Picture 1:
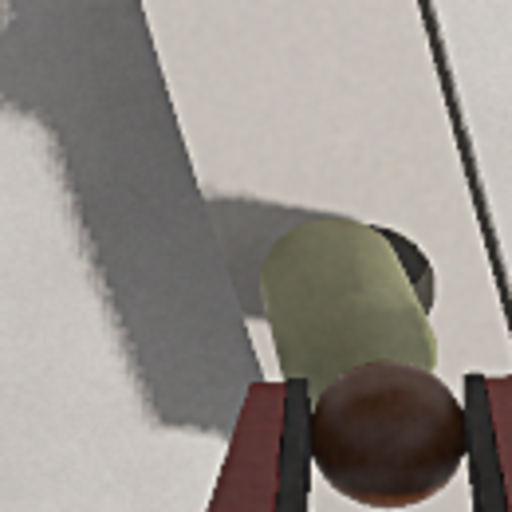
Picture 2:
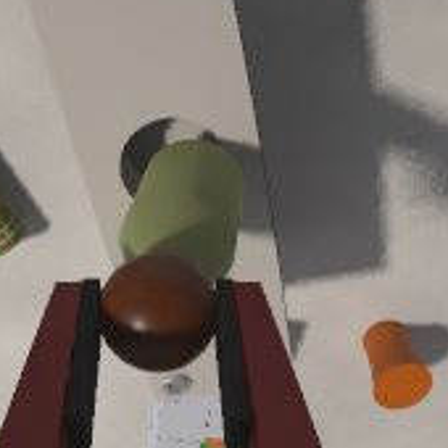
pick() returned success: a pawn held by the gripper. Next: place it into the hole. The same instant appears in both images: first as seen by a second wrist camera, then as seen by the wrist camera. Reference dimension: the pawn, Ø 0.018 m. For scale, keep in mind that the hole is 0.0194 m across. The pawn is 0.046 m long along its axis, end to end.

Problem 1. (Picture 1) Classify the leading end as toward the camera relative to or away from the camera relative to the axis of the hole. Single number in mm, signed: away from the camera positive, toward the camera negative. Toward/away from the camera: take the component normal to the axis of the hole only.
-2
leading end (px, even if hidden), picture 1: (329, 278)
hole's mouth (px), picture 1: (360, 288)
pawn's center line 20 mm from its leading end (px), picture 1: (357, 353)
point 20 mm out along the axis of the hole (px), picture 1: (360, 366)
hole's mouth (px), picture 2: (173, 167)
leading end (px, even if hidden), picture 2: (194, 184)
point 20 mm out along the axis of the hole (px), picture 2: (176, 223)
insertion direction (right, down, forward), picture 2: [0.00, -0.65, 0.76]
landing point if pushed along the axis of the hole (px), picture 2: (194, 180)
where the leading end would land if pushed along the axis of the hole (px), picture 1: (330, 272)
